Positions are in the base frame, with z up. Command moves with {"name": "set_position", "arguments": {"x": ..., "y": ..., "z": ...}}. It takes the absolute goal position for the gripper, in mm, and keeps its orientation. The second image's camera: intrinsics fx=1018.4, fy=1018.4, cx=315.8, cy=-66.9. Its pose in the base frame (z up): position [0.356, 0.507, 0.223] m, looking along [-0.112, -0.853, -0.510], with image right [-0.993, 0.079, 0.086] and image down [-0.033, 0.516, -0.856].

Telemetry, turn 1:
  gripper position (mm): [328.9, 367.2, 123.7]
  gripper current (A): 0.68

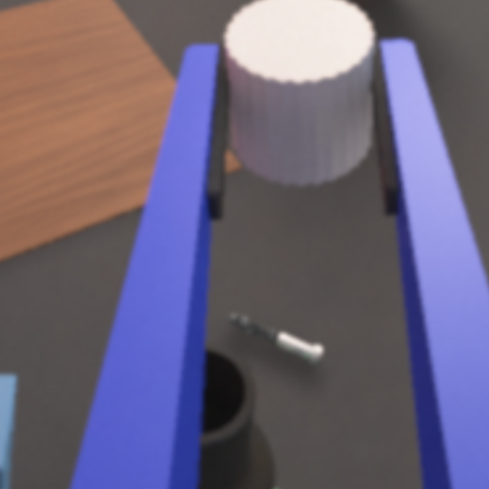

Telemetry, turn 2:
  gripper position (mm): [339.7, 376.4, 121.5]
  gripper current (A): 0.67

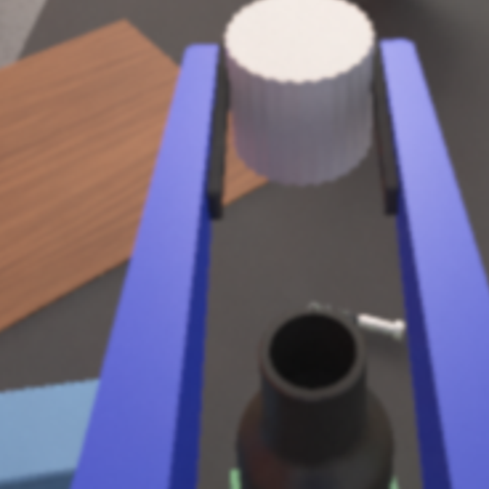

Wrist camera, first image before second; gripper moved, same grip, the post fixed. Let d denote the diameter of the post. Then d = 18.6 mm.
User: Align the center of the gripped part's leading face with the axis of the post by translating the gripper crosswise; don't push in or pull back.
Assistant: {"name": "set_position", "arguments": {"x": 339.5, "y": 392.6, "z": 121.5}}
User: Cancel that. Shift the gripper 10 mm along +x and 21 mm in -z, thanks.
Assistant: {"name": "set_position", "arguments": {"x": 349.7, "y": 376.4, "z": 100.5}}
